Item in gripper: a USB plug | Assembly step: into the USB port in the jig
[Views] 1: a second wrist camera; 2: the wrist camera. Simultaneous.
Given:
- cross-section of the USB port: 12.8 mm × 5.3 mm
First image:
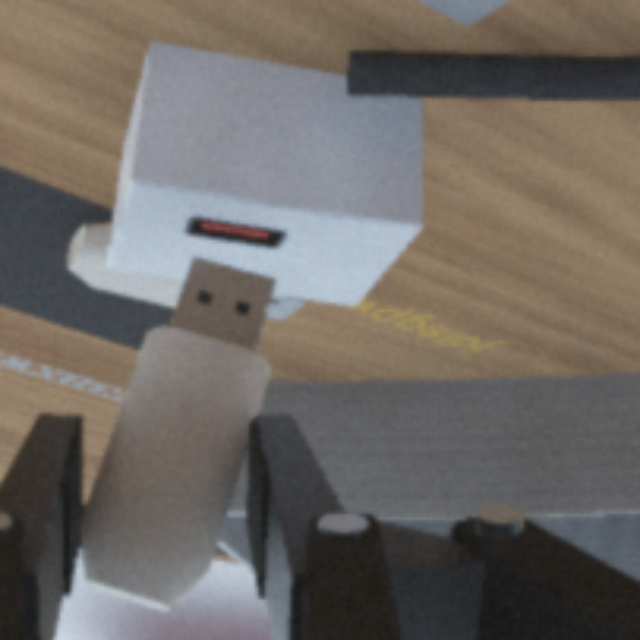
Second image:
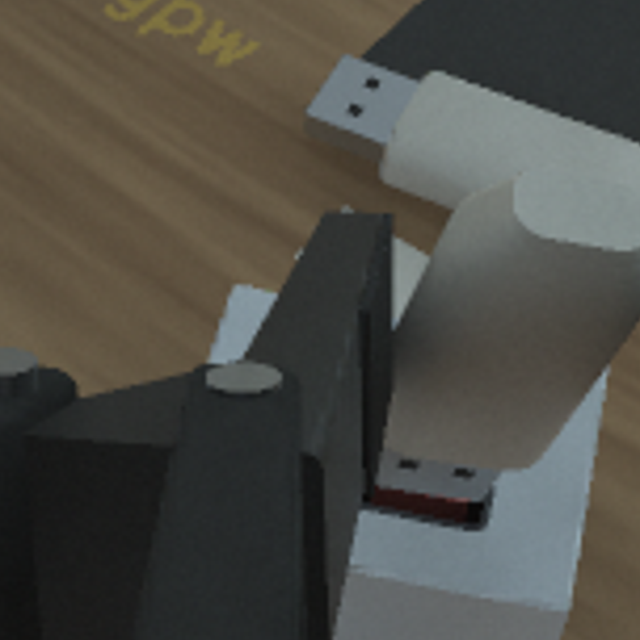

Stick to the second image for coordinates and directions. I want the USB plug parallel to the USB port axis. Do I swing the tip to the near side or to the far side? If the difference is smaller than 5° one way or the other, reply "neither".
neither

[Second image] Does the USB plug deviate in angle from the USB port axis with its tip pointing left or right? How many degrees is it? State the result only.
11° left

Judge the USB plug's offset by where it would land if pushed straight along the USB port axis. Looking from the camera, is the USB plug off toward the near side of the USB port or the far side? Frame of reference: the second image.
Near side

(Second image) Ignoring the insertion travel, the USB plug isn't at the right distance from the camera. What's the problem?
It's too close to the camera.

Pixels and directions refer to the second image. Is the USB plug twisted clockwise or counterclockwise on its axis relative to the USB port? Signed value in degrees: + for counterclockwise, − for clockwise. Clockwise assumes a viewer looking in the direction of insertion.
9

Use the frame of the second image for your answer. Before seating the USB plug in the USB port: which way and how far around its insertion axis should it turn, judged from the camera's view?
clockwise 9°
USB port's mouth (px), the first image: (235, 232)
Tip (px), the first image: (234, 273)
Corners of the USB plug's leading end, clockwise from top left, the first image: (192, 254), (277, 278), (274, 291), (192, 268)
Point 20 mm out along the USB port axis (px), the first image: (222, 366)
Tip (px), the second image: (421, 473)
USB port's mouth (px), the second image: (420, 491)
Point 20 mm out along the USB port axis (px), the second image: (435, 390)
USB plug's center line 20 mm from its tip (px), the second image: (481, 377)
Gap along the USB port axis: 7.0 mm
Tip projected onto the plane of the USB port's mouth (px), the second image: (416, 506)
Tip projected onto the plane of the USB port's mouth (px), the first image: (238, 228)

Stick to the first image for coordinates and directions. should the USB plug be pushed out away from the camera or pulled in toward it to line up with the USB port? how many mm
pushed out away from the camera, 1.7 mm

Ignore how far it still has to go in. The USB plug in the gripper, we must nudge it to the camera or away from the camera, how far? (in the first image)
Away from the camera, 1.7 mm.
